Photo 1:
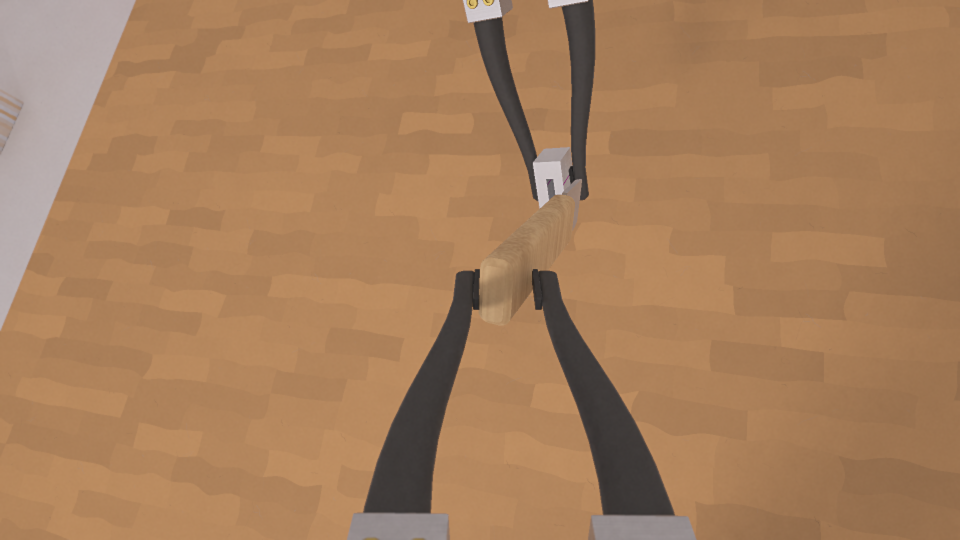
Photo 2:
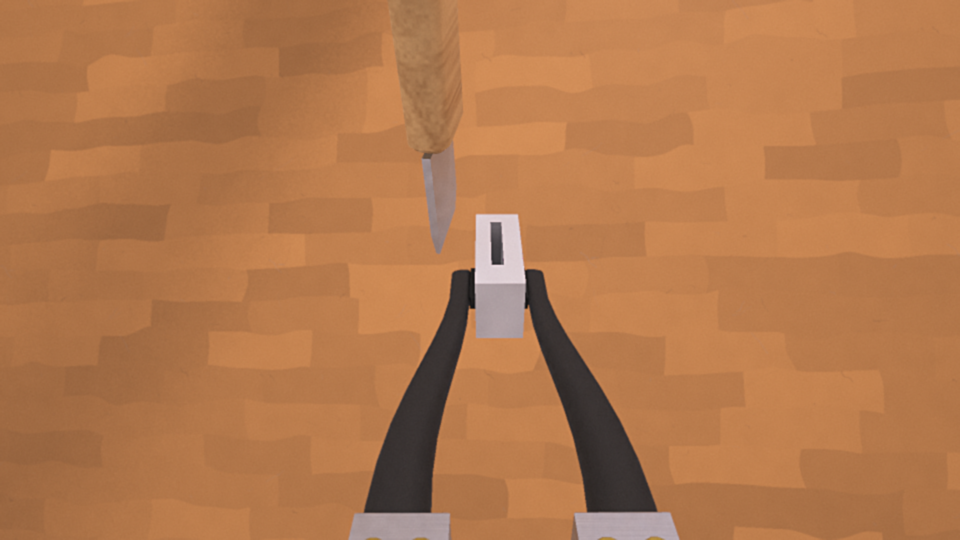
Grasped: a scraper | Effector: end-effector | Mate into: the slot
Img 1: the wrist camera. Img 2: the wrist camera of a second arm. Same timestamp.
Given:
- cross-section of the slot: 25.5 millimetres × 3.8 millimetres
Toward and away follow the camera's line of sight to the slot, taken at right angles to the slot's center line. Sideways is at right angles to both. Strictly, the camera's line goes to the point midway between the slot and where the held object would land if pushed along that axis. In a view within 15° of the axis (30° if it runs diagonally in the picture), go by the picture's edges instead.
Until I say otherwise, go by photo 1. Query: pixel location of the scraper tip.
(578, 200)
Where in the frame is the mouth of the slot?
(552, 201)
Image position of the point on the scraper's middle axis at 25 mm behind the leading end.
(566, 213)
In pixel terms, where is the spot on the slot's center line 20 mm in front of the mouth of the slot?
(542, 218)
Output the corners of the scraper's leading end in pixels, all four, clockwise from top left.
(579, 179), (582, 179), (577, 220), (575, 220)
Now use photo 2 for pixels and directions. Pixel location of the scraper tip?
(446, 230)
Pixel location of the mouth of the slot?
(496, 242)
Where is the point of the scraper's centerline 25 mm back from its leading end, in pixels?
(439, 161)
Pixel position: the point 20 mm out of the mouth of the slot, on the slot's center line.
(497, 185)
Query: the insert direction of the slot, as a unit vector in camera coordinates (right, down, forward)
[0.01, 0.82, 0.58]
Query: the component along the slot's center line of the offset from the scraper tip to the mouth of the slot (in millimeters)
7
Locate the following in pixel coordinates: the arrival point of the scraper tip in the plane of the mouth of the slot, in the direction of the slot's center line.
(447, 248)
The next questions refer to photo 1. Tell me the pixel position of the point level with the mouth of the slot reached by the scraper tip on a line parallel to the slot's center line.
(581, 194)
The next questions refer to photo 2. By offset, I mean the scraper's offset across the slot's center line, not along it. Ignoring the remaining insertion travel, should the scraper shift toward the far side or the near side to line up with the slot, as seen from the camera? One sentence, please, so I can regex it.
It should shift toward the far side.
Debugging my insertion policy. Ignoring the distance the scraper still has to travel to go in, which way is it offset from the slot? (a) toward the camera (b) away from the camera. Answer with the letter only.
a
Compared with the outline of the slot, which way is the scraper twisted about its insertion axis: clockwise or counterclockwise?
It's twisted clockwise.
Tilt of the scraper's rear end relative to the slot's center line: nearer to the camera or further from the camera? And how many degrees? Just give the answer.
10° nearer
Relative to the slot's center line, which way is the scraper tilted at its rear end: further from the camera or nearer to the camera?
nearer
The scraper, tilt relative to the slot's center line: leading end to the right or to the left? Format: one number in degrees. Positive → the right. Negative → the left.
1
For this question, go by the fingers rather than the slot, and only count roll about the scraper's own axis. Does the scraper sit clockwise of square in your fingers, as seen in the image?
Yes
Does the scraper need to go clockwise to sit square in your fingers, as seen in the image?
No
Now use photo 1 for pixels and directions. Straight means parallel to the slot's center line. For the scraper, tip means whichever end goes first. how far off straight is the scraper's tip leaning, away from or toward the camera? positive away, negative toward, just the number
+9°
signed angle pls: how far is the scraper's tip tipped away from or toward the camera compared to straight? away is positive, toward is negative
+9°
